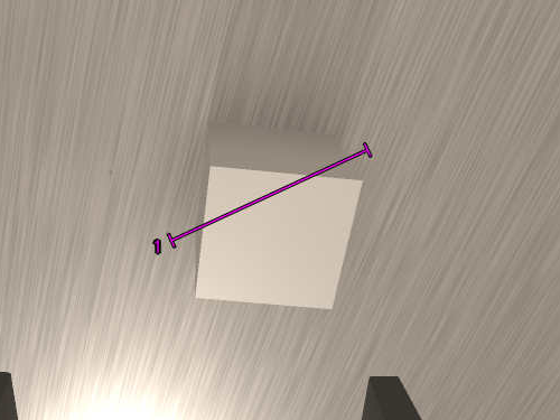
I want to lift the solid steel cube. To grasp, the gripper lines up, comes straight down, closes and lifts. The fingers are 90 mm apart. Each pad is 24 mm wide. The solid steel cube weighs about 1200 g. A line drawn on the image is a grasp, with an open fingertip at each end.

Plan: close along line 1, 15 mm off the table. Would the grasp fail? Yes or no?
No
